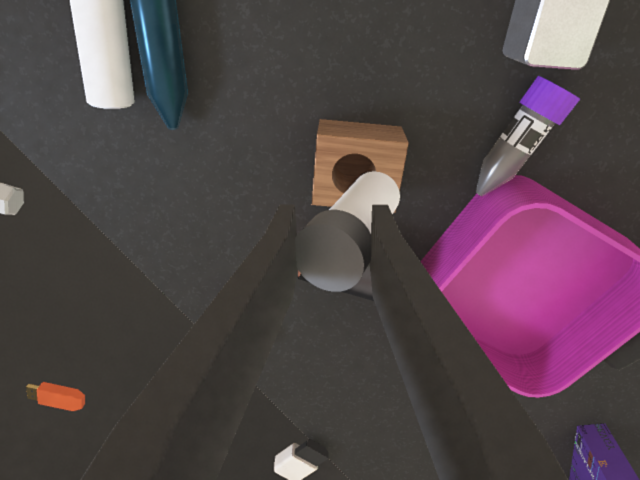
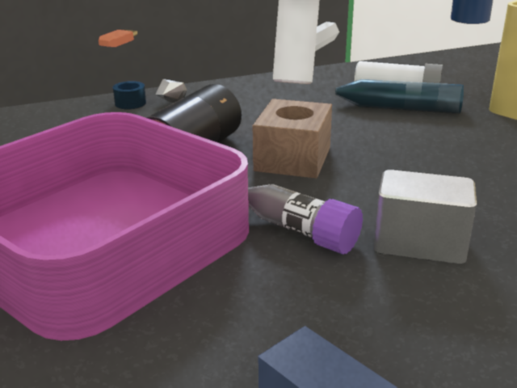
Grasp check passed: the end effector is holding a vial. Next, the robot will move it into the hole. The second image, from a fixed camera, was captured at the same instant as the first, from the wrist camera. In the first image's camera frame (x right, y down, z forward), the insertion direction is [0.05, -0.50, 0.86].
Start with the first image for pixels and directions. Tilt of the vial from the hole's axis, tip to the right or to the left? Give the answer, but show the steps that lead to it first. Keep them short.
Tip at (376, 193)
50 mm back along its center line: (336, 246)
If it were straight, that would be at (387, 255)
The difference has a component of 49.6 px to the left
At about 2.97 px/mm, that's 49.6 / 2.97 = 16.7 mm
Its tail end leans asin(16.7 / 50) = 20° that way, so its tip points to the right
Answer: right
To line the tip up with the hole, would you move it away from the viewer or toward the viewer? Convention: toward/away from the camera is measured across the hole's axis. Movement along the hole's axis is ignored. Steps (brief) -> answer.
The first image: tip at (376, 193), hole at (354, 175)
The second image: tip at (292, 82), hole at (294, 112)
Let g be the gap along the axis, d the offset away from the first image's camera, and s the offset to the right in the first image
s ≈ 9.2 mm
In the first image it looks 8.8 mm out along the axis: 0.37 g + 0.93 d - 0.06 s = 8.8
In the second image it looks 15.8 mm out along the axis: 0.93 g - 0.01 d - 0.36 s = 15.8
Solving: g = 20.6 mm, d = 1.9 mm
Answer: toward
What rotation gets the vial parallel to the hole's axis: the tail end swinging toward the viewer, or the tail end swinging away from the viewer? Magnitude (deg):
4° away
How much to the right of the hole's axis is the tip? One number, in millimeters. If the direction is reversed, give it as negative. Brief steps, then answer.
Tip at (376, 193), hole at (354, 175)
Gap along the axis ≈ 20.5 mm
Pushed straight in, it lands at (373, 176)
Its miss has a component of 19.4 px to the right
Scale that way ≈ 2.1 px/mm
Offset = 19.4 / 2.1 = 9.2 mm
Answer: 9.2
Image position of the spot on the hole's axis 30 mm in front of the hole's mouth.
(355, 201)
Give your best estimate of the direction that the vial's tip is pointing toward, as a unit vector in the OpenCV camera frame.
[0.38, -0.45, 0.81]
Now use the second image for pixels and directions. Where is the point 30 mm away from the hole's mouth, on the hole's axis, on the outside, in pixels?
(295, 59)
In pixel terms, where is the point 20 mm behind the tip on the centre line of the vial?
(295, 43)
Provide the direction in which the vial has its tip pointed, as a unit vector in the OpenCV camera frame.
[-0.08, 0.98, 0.16]
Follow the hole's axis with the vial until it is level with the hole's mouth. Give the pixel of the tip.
(291, 118)
